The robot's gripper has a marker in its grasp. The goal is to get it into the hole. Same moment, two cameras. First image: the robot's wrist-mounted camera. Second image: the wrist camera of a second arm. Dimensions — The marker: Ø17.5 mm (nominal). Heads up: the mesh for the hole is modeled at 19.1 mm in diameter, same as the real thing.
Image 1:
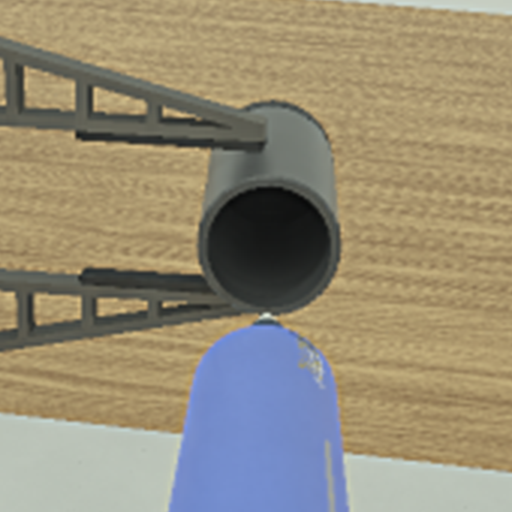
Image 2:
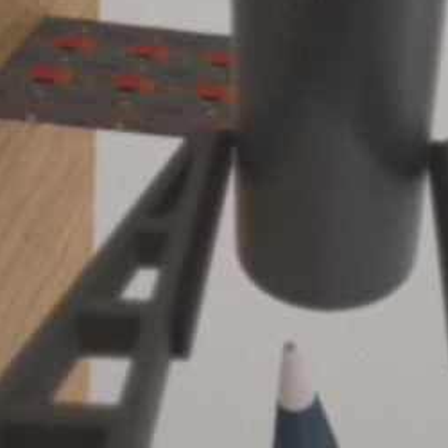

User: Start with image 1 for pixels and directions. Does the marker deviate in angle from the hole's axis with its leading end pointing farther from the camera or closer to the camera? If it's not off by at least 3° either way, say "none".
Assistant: farther
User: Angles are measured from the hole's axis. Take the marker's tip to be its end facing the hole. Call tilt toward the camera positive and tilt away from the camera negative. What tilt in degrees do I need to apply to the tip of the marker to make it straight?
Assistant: +7°
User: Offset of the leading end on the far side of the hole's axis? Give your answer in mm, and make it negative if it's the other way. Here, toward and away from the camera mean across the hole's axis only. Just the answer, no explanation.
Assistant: 4
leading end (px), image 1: (267, 319)
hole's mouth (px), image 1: (268, 248)
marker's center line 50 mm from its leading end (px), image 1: (262, 429)
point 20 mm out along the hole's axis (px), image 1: (267, 294)
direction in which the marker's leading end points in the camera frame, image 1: [0.01, -0.42, 0.91]
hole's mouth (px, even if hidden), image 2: (326, 243)
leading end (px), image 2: (289, 346)
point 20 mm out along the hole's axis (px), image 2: (321, 355)
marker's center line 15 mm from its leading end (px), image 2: (300, 421)
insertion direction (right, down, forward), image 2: [0.04, -0.87, -0.50]
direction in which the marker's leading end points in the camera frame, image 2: [-0.07, -0.87, -0.49]
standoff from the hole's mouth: 19 mm
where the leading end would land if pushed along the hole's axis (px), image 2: (291, 240)
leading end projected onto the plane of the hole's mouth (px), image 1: (268, 275)
